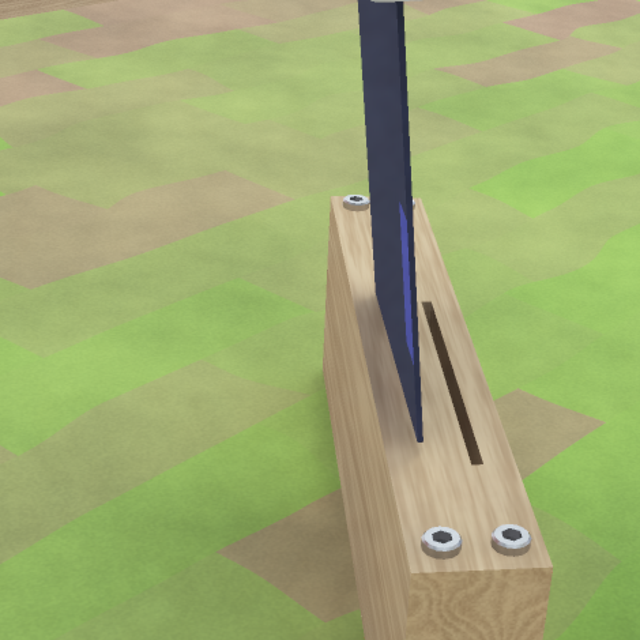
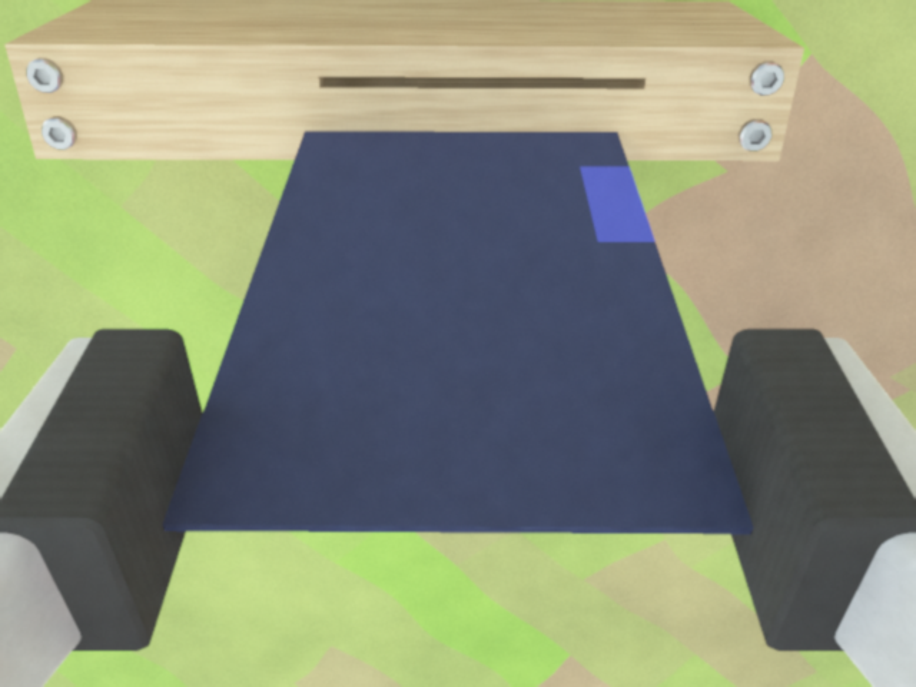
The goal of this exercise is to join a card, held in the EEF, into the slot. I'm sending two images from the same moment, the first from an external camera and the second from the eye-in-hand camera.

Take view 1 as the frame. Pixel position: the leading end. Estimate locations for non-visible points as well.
(397, 360)

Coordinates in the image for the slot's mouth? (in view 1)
(449, 375)

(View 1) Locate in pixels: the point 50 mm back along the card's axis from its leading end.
(381, 70)

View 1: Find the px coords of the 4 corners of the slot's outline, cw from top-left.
(421, 303), (431, 303), (483, 462), (470, 463)

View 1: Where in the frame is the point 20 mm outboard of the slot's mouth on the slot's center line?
(459, 266)

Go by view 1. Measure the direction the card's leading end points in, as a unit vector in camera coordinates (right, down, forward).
[-0.01, 0.89, 0.46]

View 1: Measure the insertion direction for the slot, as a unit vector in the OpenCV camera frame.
[-0.12, 0.88, 0.46]

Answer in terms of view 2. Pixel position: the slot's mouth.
(482, 82)

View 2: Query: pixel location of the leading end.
(461, 133)

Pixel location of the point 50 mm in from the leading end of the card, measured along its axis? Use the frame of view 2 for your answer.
(459, 301)

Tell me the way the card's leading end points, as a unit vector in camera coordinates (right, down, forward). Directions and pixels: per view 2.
[0.01, -0.62, 0.78]

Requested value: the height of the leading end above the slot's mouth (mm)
0.8 mm

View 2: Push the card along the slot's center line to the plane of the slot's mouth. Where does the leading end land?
(460, 131)

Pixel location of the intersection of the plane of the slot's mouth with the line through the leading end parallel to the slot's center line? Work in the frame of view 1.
(396, 364)

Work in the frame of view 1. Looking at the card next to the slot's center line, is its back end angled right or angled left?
left

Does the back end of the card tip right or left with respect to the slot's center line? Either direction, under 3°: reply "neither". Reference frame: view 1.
left

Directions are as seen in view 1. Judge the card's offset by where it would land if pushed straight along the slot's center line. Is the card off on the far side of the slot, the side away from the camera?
Yes

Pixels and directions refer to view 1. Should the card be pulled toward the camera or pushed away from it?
pulled

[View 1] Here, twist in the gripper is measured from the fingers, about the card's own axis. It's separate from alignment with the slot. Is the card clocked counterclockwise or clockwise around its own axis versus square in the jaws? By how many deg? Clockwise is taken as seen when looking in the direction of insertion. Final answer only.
0°

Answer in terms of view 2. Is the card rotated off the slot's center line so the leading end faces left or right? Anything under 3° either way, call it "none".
none

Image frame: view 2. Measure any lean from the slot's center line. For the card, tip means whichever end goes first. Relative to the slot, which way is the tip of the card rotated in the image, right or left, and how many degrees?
Right, 2 degrees
